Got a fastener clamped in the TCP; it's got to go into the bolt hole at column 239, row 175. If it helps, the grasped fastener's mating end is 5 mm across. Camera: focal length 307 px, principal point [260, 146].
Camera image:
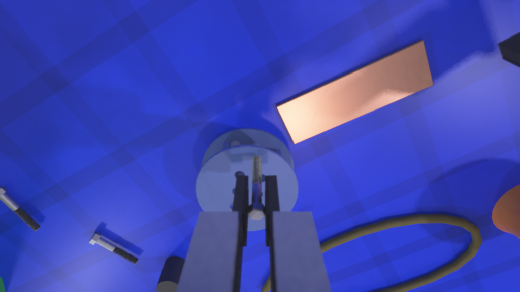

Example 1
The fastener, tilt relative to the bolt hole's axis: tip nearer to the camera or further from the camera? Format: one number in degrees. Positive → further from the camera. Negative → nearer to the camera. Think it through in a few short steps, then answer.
If it were straight, the fastener would be seen about 29° from end-on
It's seen about 44° from end-on
Its back end leans 44 - 29 = 15° further from the camera, so its tip points nearer to the camera
So: -15

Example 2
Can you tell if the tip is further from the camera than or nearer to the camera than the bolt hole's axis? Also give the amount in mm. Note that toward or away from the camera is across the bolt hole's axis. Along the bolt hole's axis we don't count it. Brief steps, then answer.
Tip at [257, 158], bolt hole at [239, 175]
Gap along the axis ≈ 2.2 mm
Pushed straight in, it lands at [257, 156]
Its miss has a component of 20.0 px nearer to the camera
Scale that way ≈ 1.51 px/mm
Offset = 20.0 / 1.51 = 13.2 mm
So: 13.2 mm nearer

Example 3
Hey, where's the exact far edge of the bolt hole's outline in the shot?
[239, 179]

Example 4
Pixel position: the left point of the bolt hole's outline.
[234, 175]

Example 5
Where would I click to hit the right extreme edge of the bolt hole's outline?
[244, 175]

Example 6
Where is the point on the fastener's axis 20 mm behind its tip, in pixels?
[256, 185]

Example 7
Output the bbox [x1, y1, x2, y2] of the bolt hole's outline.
[234, 171, 244, 179]

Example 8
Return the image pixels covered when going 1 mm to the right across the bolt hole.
1.7

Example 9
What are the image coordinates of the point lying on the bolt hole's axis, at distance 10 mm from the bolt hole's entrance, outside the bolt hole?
[238, 185]

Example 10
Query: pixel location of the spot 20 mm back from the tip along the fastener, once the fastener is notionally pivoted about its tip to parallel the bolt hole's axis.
[257, 177]
